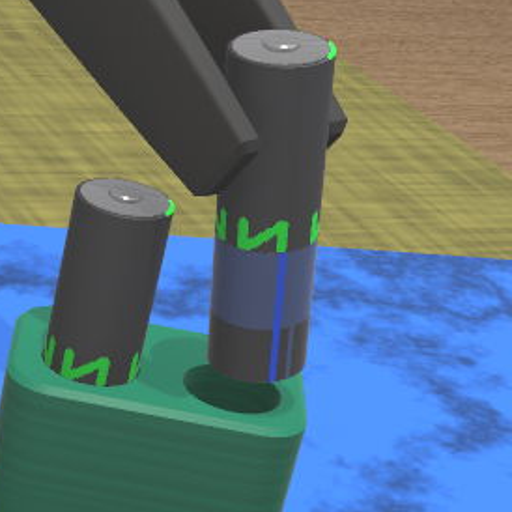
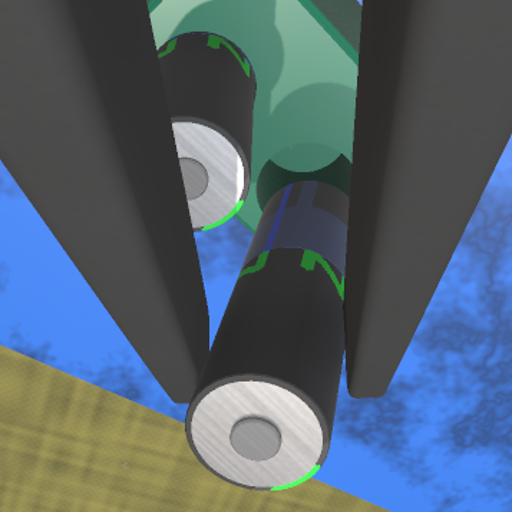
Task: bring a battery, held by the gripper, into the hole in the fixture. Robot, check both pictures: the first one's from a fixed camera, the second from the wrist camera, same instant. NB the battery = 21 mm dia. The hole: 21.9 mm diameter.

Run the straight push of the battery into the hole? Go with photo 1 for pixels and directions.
No. Tilt the battery's rear end 9 deg right and 4 deg away from the camera, pivoting on its leading end. Shift the battery 3 mm left and 2 mm away from the camera. Then slide it straight in.
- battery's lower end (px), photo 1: [256, 359]
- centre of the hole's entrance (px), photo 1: [231, 388]
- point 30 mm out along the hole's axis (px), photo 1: [263, 264]
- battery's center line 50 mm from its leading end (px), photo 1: [273, 142]
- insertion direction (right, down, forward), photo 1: [-0.14, 0.86, 0.49]
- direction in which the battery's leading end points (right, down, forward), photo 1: [0.03, 0.85, 0.52]
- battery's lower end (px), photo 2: [311, 227]
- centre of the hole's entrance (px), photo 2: [307, 190]
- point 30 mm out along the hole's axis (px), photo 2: [312, 265]
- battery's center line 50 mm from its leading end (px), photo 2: [276, 359]
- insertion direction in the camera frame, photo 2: [0.01, -0.60, 0.80]
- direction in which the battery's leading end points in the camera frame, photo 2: [0.16, -0.53, 0.84]
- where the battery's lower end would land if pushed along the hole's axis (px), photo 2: [309, 206]
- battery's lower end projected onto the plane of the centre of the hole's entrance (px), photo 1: [246, 395]

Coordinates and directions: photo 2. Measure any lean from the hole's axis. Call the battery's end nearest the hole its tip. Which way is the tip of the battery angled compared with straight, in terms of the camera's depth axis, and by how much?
Away from the camera, 5°
